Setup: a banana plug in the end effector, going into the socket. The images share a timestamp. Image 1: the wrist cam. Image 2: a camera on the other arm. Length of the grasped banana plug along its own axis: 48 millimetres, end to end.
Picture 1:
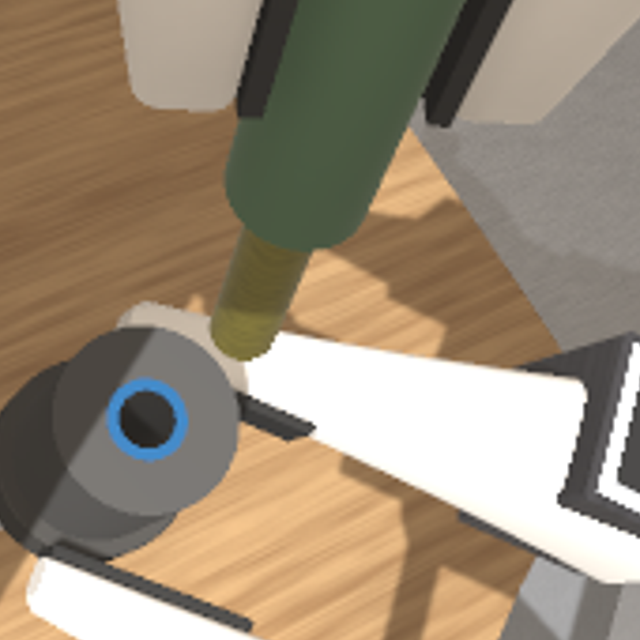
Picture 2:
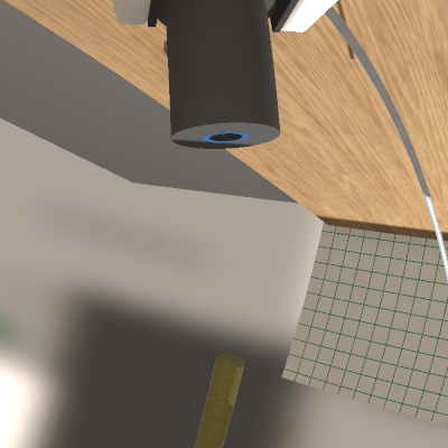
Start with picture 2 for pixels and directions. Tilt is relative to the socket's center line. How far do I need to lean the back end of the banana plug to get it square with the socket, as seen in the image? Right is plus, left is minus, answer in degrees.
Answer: 11°
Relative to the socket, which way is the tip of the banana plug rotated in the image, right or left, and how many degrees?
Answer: Right, 11 degrees
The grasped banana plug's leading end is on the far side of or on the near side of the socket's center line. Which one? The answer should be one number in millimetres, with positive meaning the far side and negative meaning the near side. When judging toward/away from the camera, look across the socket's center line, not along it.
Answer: +1.5
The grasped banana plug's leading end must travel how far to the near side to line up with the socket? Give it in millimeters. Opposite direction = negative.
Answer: +1.5
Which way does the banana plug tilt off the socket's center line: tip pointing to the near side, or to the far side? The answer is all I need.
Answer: Near side
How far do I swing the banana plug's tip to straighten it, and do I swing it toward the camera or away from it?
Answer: 8°, away from the camera
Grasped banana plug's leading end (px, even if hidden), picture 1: [241, 334]
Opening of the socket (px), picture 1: [147, 419]
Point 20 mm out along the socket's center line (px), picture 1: [220, 367]
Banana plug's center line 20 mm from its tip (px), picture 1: [305, 165]
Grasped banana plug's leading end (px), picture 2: [231, 357]
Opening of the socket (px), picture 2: [225, 137]
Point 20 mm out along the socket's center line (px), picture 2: [230, 287]
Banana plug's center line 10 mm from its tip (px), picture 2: [215, 421]
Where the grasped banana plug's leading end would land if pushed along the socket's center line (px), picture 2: [227, 139]
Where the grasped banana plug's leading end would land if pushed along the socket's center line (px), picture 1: [127, 419]
